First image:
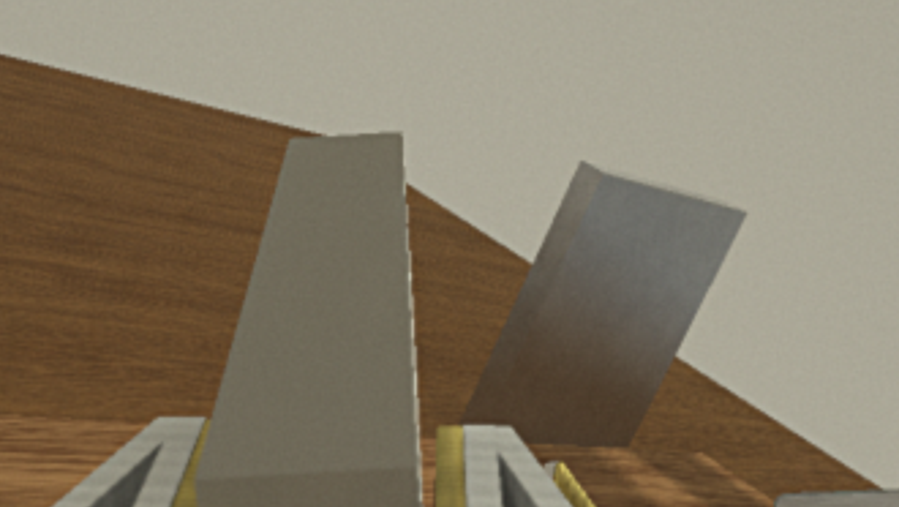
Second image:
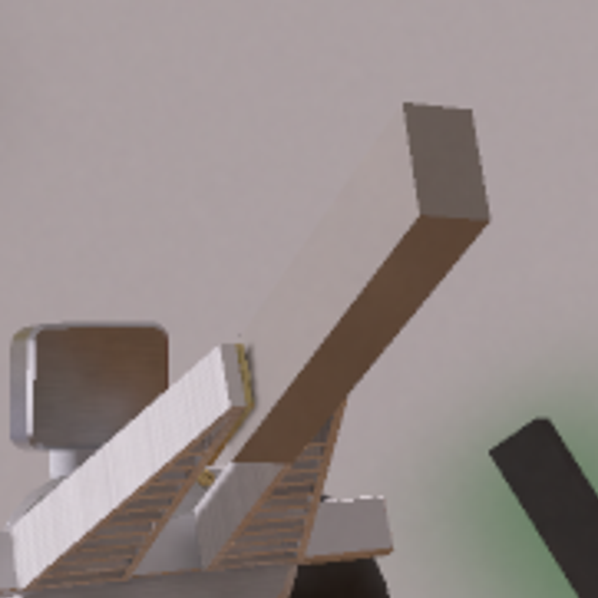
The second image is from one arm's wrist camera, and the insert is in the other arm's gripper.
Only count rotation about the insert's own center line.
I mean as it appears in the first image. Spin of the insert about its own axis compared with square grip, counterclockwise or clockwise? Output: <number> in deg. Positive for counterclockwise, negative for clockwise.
4.8
